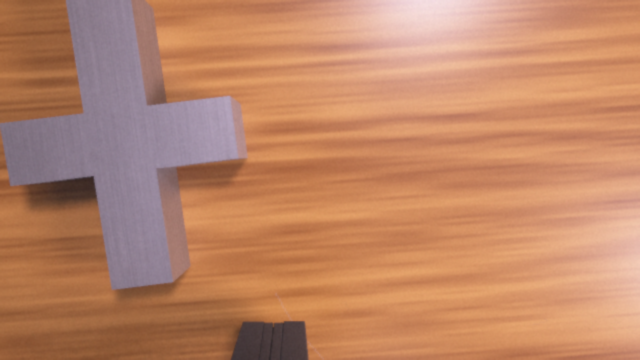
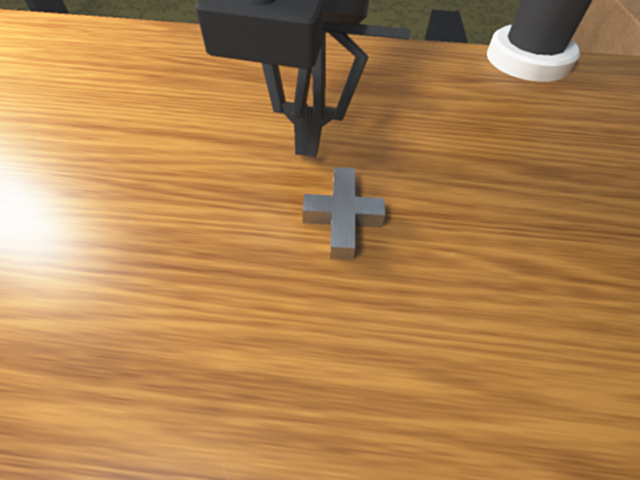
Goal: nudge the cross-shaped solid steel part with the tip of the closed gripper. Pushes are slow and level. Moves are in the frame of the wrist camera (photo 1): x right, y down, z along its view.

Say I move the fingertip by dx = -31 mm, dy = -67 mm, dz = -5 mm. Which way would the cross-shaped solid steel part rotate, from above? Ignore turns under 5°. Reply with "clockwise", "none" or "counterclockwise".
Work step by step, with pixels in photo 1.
The push goes from [274, 337] to [154, 89].
In photo 1, it goes mostly up.
The center of mass is at [133, 142].
The push's line passes right of the center of mass.
Pushing up, right of the center of mass, turns it counterclockwise.
Answer: counterclockwise
